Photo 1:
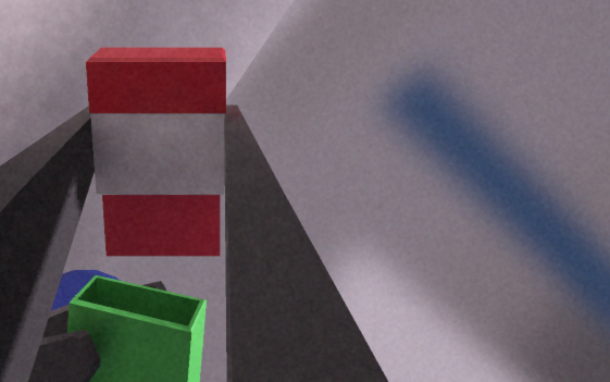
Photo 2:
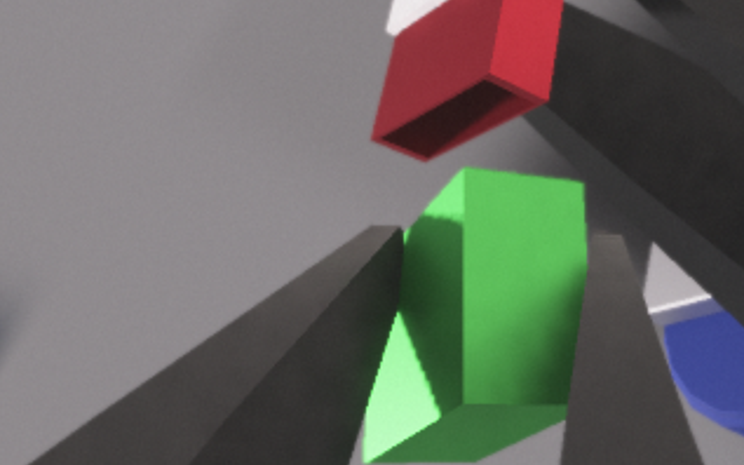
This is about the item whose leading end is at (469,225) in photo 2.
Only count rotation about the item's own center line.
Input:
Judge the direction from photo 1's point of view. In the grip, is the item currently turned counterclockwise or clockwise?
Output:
Counterclockwise
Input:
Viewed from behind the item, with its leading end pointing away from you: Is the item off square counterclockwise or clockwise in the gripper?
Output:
Clockwise
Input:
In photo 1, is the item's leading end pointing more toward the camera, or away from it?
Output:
Toward
